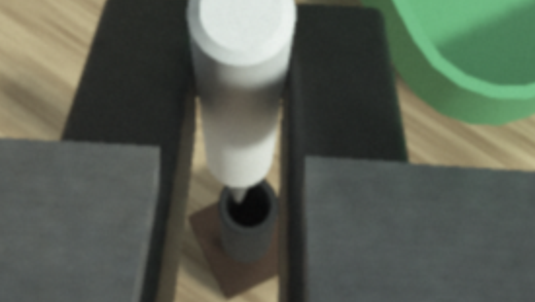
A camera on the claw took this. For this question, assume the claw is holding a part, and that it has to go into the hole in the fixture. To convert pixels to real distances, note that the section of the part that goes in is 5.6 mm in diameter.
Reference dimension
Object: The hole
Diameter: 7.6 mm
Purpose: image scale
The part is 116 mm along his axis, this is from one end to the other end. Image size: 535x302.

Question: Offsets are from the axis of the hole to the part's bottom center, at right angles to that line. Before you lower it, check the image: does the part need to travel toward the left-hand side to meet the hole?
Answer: No

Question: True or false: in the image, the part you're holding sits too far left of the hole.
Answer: True
